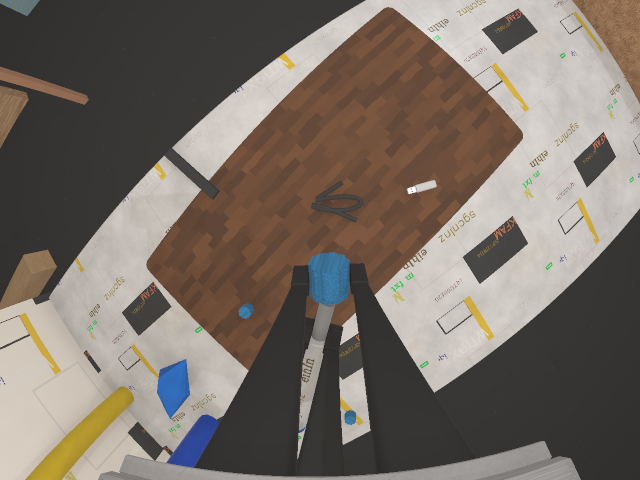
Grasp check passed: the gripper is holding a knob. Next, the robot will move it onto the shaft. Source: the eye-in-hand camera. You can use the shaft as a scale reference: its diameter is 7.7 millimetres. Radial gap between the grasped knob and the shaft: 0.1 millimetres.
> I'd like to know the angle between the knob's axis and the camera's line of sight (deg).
55°

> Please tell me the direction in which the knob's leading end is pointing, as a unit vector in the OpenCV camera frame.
[0.04, 0.89, 0.45]

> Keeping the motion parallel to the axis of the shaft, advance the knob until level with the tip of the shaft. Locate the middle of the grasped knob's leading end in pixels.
(327, 301)

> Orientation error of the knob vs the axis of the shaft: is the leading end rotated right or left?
Right

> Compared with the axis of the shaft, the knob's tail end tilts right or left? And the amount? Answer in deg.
Left, 14°

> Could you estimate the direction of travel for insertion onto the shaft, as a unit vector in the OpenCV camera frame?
[-0.20, 0.88, 0.44]

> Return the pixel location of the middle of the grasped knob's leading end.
(329, 293)

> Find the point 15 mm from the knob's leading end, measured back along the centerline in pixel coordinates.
(329, 266)

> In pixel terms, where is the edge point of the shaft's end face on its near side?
(326, 306)

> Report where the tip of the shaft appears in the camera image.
(327, 301)
